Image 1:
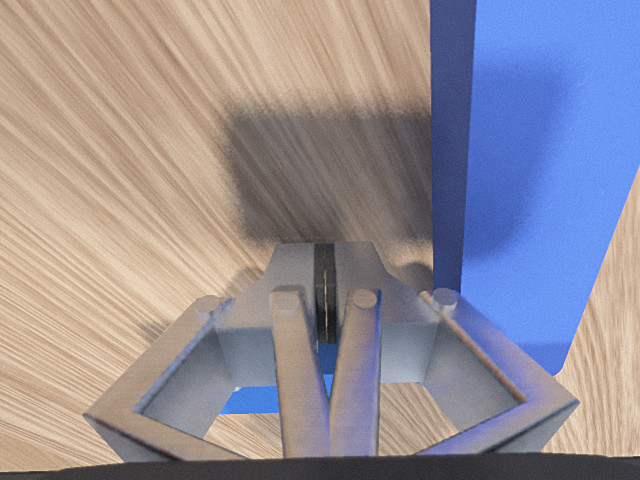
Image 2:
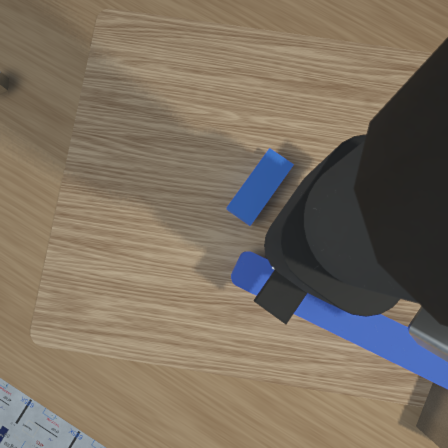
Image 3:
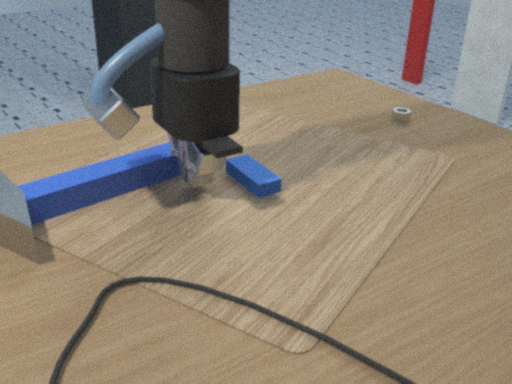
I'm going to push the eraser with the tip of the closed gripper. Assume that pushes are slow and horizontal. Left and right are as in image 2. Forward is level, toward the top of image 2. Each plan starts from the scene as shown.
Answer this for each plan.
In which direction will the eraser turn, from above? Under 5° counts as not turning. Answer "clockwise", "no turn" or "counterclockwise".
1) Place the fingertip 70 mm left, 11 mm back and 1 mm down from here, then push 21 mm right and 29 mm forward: no turn
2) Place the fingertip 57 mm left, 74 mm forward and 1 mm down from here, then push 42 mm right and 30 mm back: clockwise
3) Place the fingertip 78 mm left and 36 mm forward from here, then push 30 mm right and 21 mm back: counterclockwise
